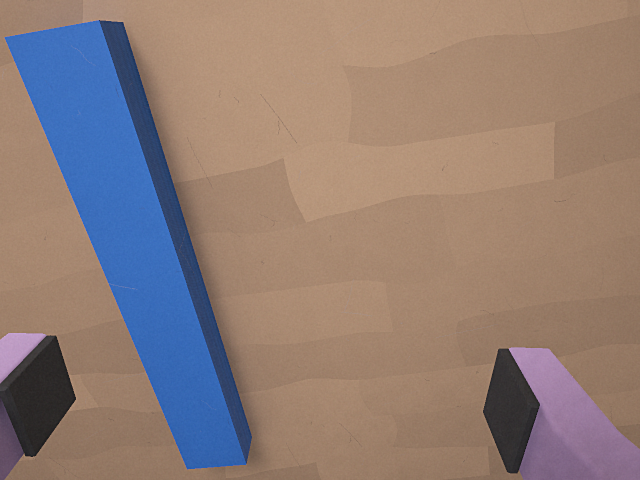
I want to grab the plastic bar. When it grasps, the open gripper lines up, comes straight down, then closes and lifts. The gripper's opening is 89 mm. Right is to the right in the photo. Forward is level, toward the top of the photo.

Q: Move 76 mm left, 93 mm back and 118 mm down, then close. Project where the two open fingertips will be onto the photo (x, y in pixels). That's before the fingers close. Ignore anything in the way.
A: [95, 345] and [252, 350]

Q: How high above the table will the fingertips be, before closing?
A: 7 mm

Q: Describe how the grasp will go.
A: It's held firmly, and lifts cleanly.
